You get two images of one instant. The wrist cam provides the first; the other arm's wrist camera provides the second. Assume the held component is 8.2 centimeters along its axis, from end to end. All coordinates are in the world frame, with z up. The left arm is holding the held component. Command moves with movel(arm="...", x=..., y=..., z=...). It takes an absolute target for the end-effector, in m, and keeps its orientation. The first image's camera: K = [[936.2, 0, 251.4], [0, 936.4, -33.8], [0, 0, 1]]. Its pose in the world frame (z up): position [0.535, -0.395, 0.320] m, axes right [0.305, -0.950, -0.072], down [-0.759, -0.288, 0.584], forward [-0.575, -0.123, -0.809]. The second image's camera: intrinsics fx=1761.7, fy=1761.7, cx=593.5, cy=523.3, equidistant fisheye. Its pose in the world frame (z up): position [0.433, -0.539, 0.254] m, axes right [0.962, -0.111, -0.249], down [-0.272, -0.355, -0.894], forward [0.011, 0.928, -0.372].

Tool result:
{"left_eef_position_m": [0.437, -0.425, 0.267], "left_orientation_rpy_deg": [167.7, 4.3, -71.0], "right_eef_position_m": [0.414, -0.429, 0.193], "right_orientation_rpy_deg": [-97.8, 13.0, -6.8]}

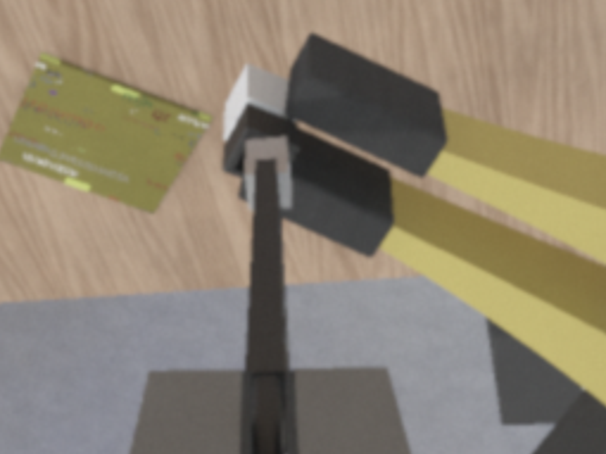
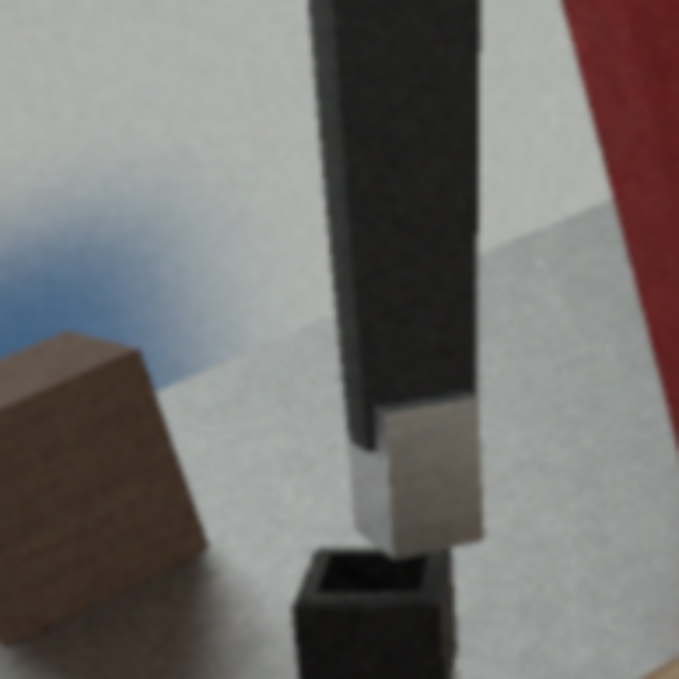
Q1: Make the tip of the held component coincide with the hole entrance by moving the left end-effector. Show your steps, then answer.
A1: Now at [0.437, -0.425, 0.267]
Move by [-0.004, 0.000, -0.002]
x: 0.437 - 0.004 = 0.433
y: -0.425 + 0.000 = -0.425
z: 0.267 - 0.002 = 0.265
Answer: movel(arm="left", x=0.433, y=-0.425, z=0.265)
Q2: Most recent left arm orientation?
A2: [167.7, 4.3, -71.0]
